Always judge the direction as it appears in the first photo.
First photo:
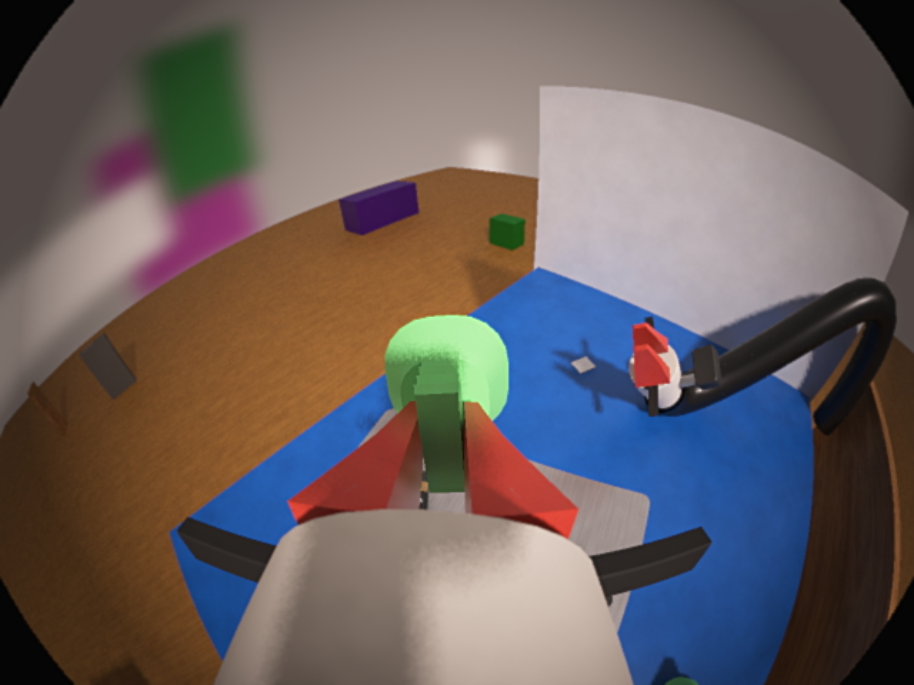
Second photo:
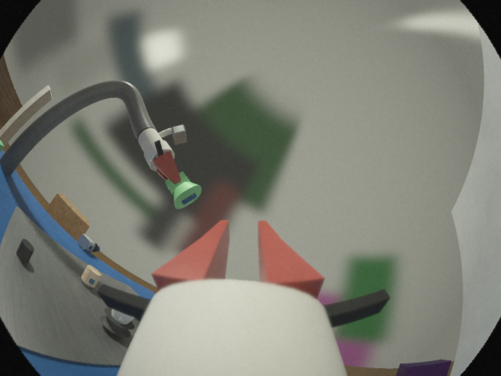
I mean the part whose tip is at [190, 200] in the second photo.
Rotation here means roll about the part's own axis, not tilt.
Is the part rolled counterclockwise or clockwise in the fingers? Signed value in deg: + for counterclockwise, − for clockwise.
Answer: 4
